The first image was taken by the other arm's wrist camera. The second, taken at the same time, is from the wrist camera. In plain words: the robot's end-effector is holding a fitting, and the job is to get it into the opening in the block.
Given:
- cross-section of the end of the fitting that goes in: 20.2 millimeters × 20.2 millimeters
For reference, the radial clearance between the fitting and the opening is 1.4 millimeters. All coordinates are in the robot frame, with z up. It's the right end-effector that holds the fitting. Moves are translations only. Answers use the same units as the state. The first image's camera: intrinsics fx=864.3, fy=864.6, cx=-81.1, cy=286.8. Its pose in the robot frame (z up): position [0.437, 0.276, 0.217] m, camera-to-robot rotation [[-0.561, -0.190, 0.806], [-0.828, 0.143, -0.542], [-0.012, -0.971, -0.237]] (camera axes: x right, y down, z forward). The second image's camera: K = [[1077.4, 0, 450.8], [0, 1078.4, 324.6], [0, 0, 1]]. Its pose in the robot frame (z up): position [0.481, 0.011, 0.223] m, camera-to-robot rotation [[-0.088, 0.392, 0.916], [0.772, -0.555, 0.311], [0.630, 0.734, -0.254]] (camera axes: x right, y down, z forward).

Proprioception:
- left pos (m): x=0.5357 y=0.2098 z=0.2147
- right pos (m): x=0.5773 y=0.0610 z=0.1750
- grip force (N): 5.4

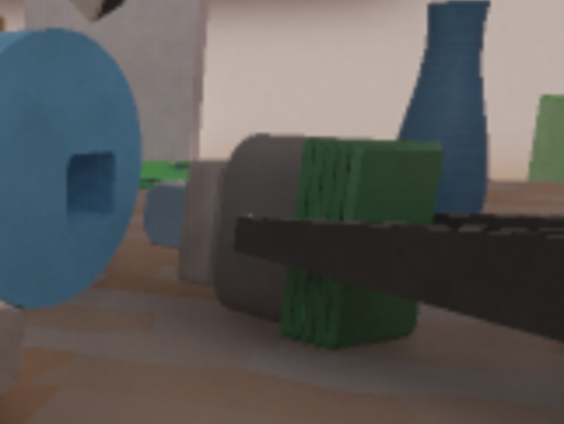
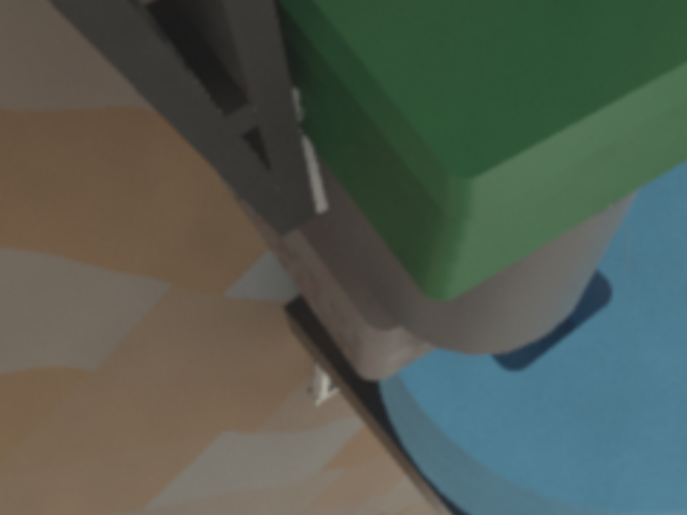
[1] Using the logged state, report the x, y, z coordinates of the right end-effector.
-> x=0.5773 y=0.0610 z=0.1750
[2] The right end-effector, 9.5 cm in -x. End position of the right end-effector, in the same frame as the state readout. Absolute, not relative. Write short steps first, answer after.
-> Now at x=0.5773 y=0.0610 z=0.1750
Move by x=-0.0950 y=0.0000 z=0.0000
x: 0.5773 - 0.0950 = 0.4823
y: 0.0610 + 0.0000 = 0.0610
z: 0.1750 + 0.0000 = 0.1750
Answer: x=0.4823 y=0.0610 z=0.1750
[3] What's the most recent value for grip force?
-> 5.4 N
